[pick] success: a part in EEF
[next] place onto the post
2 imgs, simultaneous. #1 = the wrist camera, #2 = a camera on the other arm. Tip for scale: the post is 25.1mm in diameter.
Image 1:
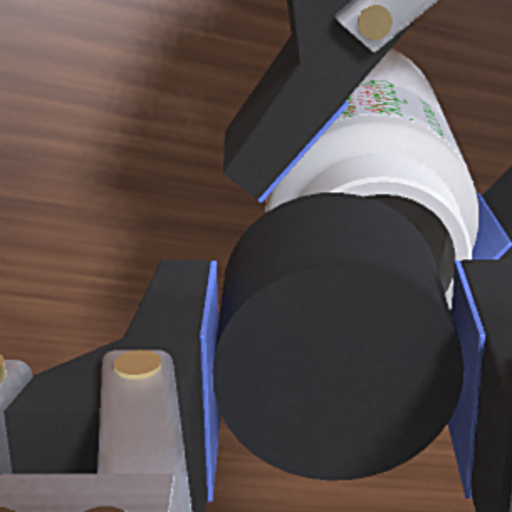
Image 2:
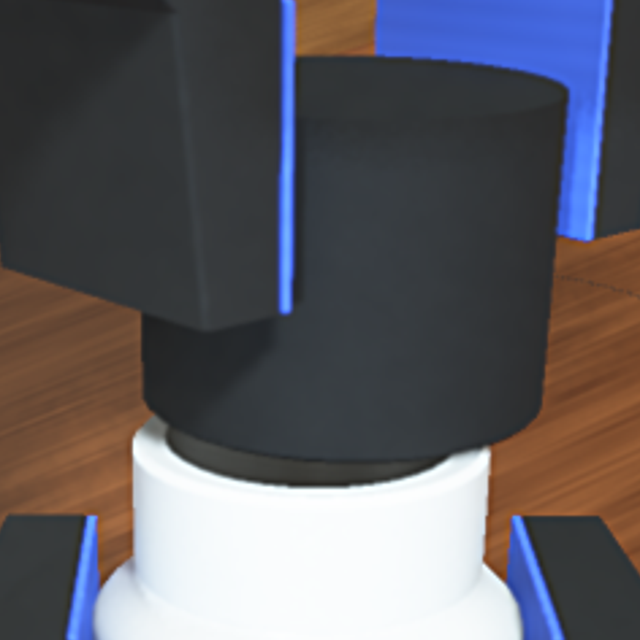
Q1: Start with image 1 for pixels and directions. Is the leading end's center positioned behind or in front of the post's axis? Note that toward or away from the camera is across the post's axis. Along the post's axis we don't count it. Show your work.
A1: Image 1: leading end at (331, 291), post at (380, 264)
Image 2: leading end at (340, 394), post at (310, 436)
Let g be the gap along the axis, d the offset away from image 1's camera, and s the offset to the right in image 1
s ≈ -7.1 mm
In image 1 it looks 2.5 mm out along the axis: 0.44 g + 0.89 d + 0.05 s = 2.5
In image 2 it looks 3.1 mm out along the axis: 0.94 g + 0.21 d - 0.26 s = 3.1
Solving: g = 0.7 mm, d = 2.9 mm
=> Behind
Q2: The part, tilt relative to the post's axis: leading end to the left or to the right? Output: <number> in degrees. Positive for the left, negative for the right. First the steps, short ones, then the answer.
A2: Leading end at (331, 291)
20 mm back along its center line: (337, 367)
If it were straight, that would be at (337, 368)
The difference has a component of 0.1 px to the right
At about 8.39 px/mm, that's 0.1 / 8.39 = 0.0 mm
Its tail end leans asin(0.0 / 20) = 0° that way
=> 0
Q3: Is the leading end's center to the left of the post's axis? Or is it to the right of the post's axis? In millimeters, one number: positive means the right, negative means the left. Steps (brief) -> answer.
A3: Leading end at (331, 291), post at (380, 264)
Gap along the axis ≈ 0.7 mm
Pushed straight on, it lands at (330, 289)
Its miss has a component of 52.2 px to the left
Scale that way ≈ 7.33 px/mm
Offset = 52.2 / 7.33 = 7.1 mm
=> -7.1
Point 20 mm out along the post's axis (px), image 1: (393, 337)
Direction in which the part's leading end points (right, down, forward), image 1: [-0.02, -0.41, 0.91]
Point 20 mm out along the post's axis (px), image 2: (317, 149)
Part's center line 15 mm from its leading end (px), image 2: (348, 192)
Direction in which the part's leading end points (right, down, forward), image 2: [-0.01, 0.91, 0.41]
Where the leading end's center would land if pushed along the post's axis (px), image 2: (340, 403)
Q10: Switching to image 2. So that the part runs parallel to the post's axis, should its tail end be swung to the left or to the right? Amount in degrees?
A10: 0 degrees
